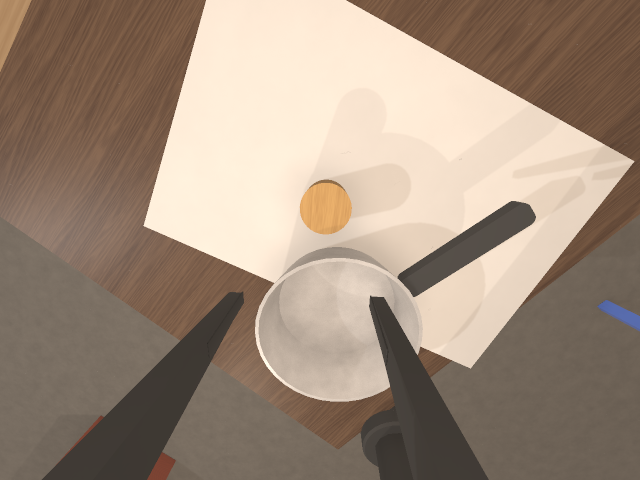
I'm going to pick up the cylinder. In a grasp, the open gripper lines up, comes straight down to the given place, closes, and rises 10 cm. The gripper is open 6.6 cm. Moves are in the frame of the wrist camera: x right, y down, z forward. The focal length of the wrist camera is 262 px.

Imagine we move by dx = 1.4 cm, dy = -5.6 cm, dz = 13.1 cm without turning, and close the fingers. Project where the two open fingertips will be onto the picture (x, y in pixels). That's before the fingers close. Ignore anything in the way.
(294, 215) and (358, 216)

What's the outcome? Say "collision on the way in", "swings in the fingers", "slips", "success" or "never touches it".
success
